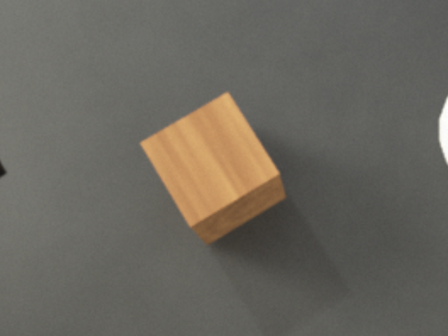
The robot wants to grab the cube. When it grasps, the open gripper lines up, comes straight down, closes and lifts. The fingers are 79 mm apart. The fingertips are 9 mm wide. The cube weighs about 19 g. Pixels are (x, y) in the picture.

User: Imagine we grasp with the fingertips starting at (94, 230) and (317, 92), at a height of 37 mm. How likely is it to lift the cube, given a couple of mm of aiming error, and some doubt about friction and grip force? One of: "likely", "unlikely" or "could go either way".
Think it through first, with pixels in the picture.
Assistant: Way in: clear.
Between the pads: nothing. They close 5 mm short of it.
Answer: unlikely
